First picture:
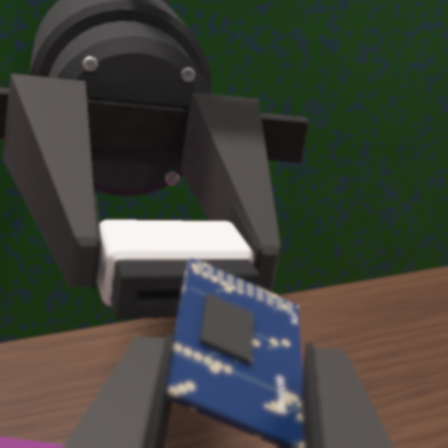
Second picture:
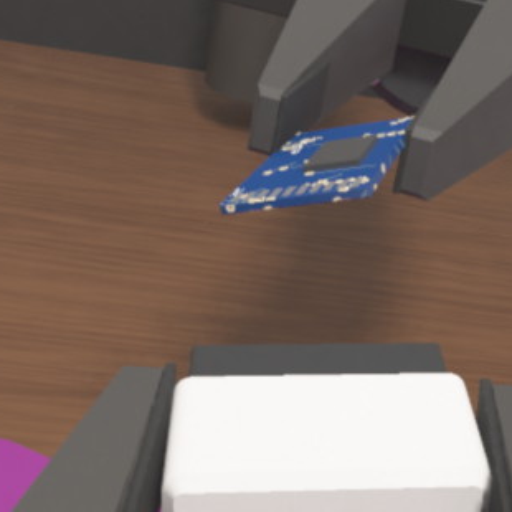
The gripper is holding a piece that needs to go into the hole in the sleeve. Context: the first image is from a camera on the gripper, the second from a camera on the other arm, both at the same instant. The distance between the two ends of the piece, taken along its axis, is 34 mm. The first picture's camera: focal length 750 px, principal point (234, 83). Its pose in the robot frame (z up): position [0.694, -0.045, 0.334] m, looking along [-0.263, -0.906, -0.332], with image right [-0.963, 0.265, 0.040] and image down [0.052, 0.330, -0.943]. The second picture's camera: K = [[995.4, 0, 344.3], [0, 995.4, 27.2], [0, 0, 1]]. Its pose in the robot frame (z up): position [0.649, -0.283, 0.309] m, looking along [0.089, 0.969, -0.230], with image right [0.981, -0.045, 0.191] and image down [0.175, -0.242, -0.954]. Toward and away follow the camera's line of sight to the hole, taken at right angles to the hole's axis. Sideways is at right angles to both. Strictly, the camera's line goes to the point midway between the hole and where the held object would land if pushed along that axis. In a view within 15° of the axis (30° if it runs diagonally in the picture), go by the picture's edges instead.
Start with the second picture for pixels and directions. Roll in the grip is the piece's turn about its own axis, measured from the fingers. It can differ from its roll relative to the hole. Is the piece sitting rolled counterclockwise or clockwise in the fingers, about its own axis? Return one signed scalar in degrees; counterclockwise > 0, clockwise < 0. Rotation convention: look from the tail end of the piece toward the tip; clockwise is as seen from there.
-24
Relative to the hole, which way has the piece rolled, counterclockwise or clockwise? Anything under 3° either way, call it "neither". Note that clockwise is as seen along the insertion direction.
Clockwise
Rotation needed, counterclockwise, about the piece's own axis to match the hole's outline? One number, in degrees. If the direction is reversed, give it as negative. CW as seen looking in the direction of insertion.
16
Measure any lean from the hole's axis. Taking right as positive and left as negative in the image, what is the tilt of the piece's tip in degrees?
-19°
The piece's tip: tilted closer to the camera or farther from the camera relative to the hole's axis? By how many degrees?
8° closer
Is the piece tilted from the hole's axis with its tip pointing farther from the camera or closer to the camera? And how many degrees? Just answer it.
8° closer
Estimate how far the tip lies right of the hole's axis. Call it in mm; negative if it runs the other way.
-1.2
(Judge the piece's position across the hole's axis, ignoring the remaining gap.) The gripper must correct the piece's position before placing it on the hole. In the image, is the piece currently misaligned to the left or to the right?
To the left
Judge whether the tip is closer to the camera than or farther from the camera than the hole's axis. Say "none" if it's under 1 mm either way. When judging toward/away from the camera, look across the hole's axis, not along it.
Closer
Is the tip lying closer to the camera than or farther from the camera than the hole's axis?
Closer
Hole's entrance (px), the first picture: (190, 296)
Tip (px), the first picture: (243, 283)
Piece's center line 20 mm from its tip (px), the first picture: (239, 356)
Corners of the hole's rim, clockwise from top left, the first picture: (138, 293), (241, 291), (239, 300), (137, 302)
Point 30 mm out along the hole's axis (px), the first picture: (236, 387)
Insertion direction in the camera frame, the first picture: [-0.32, -0.26, 0.91]
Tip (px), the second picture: (292, 201)
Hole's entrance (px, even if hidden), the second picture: (315, 376)
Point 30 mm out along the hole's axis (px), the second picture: (304, 248)
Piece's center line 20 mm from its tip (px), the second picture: (332, 155)
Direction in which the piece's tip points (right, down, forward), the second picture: [-0.26, 0.19, -0.95]
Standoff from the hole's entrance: 19.3 mm
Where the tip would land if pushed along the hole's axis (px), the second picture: (297, 279)
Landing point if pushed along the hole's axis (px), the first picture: (212, 236)
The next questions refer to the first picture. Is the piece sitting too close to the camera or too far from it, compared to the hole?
Too close
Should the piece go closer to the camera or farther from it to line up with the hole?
Farther
